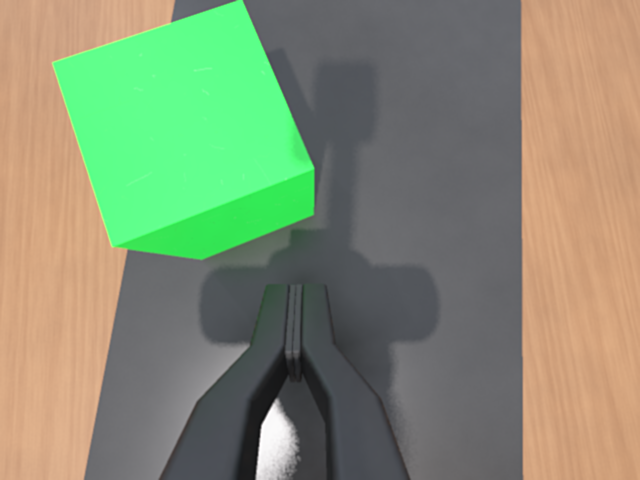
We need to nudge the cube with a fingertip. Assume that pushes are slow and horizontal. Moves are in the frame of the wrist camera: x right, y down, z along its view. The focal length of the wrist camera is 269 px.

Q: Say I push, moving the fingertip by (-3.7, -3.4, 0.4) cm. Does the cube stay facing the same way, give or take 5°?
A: No

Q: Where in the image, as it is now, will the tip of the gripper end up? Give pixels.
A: (203, 213)

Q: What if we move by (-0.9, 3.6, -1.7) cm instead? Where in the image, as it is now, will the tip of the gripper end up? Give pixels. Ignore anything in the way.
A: (266, 427)

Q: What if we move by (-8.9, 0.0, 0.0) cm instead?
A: (64, 302)
